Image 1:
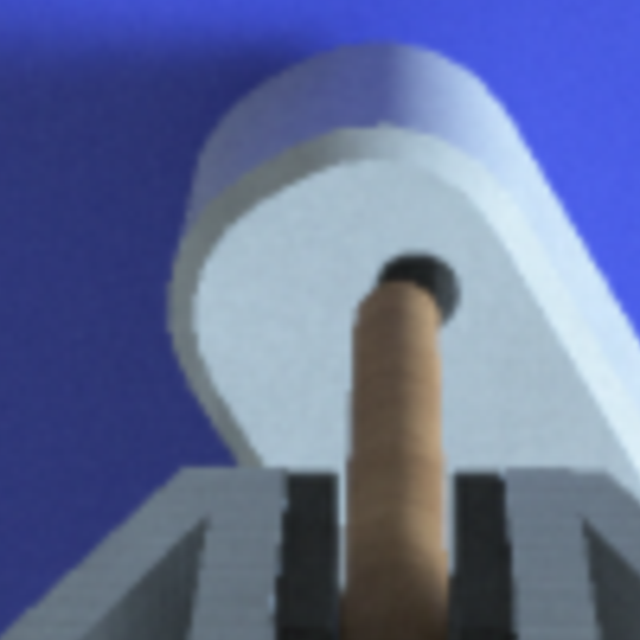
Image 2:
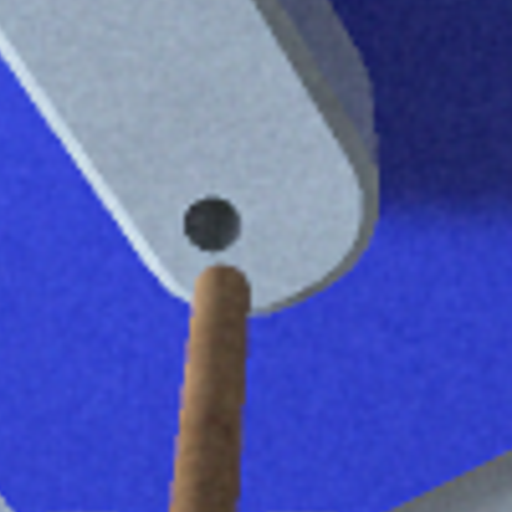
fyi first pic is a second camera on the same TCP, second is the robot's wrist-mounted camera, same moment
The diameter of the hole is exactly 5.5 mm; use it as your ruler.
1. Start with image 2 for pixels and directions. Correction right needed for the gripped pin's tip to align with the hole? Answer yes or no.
no

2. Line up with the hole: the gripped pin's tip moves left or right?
left

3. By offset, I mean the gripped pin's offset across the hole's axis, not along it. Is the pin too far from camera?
Yes

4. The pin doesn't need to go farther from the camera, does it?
No, it doesn't.
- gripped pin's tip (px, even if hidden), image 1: (396, 320)
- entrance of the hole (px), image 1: (416, 293)
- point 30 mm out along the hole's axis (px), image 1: (418, 445)
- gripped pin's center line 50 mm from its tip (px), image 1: (394, 626)
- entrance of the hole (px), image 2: (212, 225)
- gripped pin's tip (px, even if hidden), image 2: (222, 287)
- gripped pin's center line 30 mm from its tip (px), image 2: (208, 459)
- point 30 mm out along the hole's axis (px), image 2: (197, 377)
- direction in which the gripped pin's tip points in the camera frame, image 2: [0.00, -0.59, 0.80]
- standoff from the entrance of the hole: 11 mm
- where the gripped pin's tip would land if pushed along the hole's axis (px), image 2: (226, 238)
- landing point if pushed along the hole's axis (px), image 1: (396, 272)
